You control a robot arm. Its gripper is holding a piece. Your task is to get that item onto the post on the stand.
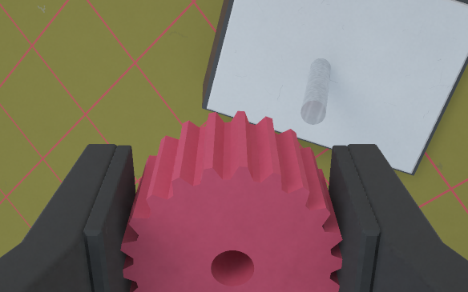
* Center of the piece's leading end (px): [232, 200]
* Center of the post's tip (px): [313, 112]
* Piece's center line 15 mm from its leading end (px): [232, 251]
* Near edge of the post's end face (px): [316, 100]
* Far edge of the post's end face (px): [310, 124]
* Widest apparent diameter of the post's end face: 25 px
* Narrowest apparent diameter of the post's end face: 24 px
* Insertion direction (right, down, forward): [0.16, -0.51, 0.84]
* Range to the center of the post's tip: 13.7 cm
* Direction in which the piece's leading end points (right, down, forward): [0.00, -0.52, 0.85]
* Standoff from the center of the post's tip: 42.7 mm
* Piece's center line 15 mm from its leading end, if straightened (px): [214, 250]
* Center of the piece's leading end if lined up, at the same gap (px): [298, 206]
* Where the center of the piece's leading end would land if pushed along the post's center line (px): [265, 109]
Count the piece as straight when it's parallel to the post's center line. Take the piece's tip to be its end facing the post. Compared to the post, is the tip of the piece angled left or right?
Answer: Left.
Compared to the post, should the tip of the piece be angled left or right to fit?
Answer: Right.
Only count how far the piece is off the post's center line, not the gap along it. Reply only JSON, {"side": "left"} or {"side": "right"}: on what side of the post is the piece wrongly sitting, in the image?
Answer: {"side": "left"}
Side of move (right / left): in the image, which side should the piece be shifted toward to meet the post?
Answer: Right
